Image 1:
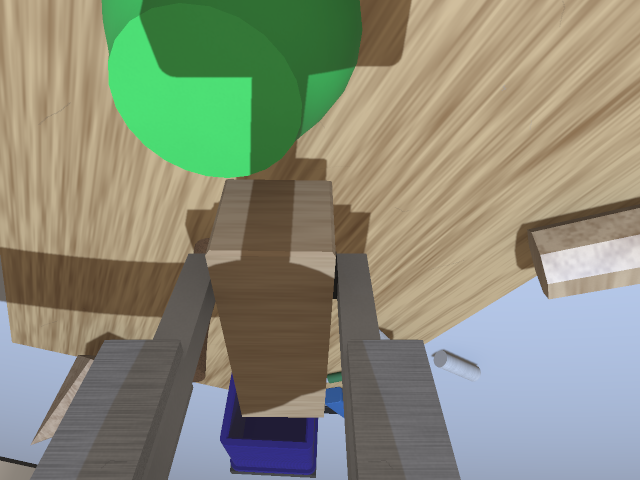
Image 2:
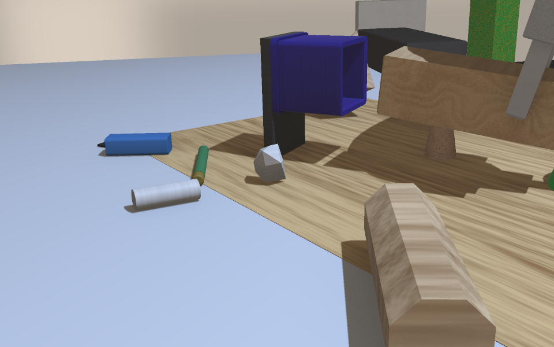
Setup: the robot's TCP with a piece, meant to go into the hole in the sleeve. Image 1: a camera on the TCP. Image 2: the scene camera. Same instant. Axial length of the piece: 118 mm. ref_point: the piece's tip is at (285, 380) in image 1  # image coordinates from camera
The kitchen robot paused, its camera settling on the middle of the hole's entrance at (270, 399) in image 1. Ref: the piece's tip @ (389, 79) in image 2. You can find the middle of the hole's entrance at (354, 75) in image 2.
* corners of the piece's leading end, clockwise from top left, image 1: (253, 349), (320, 349), (321, 416), (245, 415)
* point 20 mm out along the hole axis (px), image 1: (268, 386)
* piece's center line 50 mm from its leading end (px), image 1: (281, 326)
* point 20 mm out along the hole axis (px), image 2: (380, 76)
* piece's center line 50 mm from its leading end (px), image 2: (459, 91)
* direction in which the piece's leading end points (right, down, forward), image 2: [-0.87, -0.24, 0.43]
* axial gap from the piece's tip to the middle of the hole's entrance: 30.8 mm
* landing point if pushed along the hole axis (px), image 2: (349, 77)
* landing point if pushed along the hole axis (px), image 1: (287, 400)

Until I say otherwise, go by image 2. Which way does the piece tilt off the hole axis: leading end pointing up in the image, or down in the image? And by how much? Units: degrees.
up, 7°

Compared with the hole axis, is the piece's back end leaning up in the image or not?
no

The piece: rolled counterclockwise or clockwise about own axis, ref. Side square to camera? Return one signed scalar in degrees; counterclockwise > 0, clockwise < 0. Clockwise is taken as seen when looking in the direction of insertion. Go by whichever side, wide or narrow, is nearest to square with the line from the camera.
14

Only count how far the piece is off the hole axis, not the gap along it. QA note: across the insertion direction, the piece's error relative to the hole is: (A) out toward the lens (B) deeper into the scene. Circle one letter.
A

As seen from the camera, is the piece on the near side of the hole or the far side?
near

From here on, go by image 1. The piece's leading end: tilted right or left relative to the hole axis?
left

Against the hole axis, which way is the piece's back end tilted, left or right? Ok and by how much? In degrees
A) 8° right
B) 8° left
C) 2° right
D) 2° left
C
